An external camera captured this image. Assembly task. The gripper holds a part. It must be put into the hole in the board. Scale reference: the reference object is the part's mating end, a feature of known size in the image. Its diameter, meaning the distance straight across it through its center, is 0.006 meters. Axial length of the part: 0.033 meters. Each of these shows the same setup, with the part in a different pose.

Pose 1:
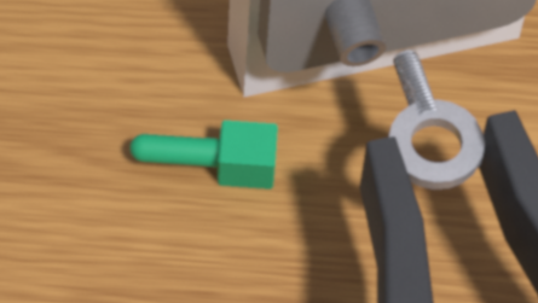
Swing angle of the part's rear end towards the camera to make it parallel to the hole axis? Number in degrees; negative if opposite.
0
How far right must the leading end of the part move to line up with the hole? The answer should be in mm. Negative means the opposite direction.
-8.4
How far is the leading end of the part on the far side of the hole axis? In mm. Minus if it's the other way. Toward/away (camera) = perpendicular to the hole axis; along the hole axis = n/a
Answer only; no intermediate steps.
5.0
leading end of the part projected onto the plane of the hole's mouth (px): (403, 51)
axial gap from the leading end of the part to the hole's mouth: 1.6 mm

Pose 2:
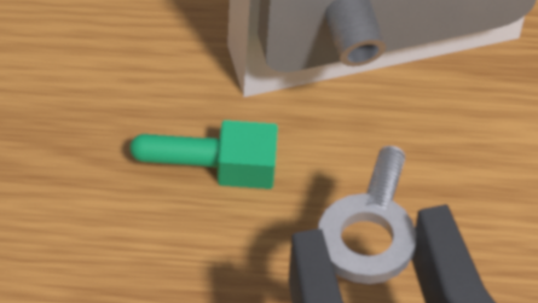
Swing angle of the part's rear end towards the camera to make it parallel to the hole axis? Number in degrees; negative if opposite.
-15
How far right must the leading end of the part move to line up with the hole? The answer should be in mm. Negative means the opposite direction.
1.0
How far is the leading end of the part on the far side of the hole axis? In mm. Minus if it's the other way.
0.8
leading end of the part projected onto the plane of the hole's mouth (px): (359, 56)
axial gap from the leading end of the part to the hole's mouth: 25.4 mm

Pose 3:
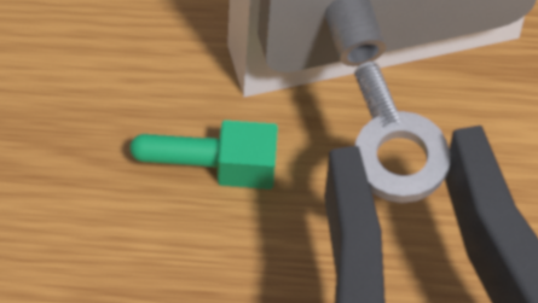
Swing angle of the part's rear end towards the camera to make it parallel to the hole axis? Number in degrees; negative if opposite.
2
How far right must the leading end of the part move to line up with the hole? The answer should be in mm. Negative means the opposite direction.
0.5
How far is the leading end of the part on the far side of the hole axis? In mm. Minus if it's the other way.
1.5
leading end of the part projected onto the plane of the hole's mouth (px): (362, 57)
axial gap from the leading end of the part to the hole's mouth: 3.1 mm

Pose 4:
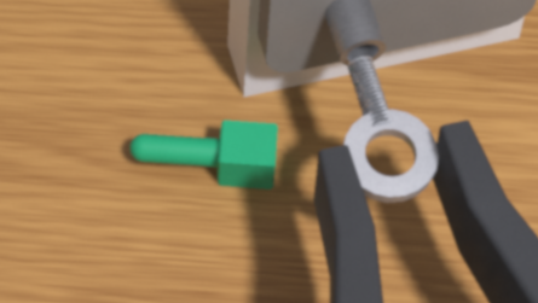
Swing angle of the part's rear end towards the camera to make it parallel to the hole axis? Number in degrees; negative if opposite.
6
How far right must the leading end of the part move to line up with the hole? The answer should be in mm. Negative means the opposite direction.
1.4
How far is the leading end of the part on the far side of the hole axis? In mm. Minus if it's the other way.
-1.0
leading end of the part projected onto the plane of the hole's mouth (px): (356, 53)
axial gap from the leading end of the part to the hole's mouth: 2.4 mm

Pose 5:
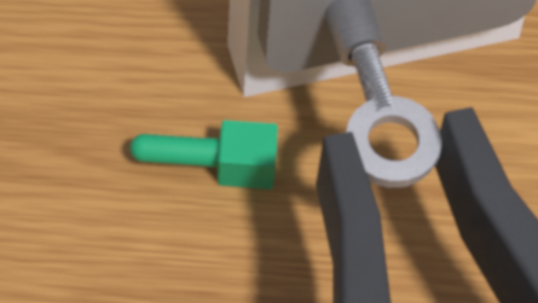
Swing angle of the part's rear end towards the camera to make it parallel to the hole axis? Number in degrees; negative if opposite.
3
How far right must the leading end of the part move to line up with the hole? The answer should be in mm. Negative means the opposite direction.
-0.3
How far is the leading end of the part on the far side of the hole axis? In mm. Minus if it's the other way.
-1.6
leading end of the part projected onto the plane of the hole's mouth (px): (363, 49)
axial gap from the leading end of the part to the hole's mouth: 0.3 mm

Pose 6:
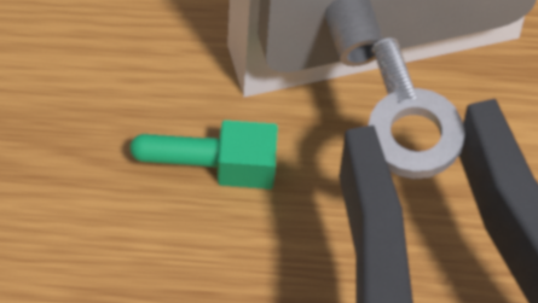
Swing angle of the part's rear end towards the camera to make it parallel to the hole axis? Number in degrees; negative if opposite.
0
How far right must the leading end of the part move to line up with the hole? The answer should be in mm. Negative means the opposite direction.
-5.1
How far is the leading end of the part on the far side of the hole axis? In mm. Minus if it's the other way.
-0.5
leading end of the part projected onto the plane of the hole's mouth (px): (384, 44)
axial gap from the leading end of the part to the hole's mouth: 0.1 mm

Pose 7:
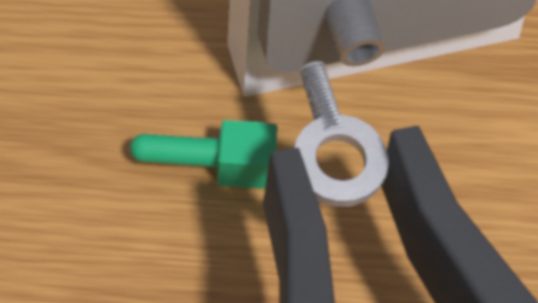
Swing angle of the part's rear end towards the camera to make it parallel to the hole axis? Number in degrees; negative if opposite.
5
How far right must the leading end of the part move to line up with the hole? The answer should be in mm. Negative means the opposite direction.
11.6
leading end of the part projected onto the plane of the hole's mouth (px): (311, 66)
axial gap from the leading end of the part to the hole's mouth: 0.4 mm

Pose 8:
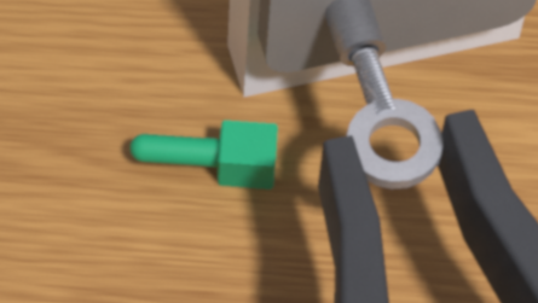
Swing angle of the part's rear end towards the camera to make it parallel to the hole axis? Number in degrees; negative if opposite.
0
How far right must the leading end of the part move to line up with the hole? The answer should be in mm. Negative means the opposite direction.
0.0
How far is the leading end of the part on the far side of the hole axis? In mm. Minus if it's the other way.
0.0
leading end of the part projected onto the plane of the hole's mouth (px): (363, 53)
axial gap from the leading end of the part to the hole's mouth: 0.6 mm
